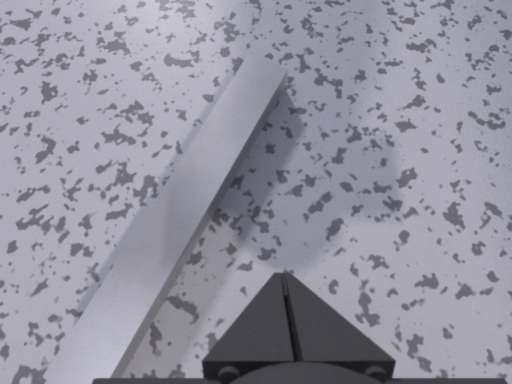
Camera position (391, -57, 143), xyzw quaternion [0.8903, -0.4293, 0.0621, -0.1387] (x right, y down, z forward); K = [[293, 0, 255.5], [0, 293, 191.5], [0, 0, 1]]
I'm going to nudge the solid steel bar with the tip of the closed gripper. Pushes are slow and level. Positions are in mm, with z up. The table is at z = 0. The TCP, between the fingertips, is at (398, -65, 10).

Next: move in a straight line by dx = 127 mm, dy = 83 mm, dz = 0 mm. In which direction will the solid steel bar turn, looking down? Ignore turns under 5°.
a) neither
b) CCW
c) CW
a

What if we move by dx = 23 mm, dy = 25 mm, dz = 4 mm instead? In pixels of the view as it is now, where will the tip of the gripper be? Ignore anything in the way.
(269, 205)
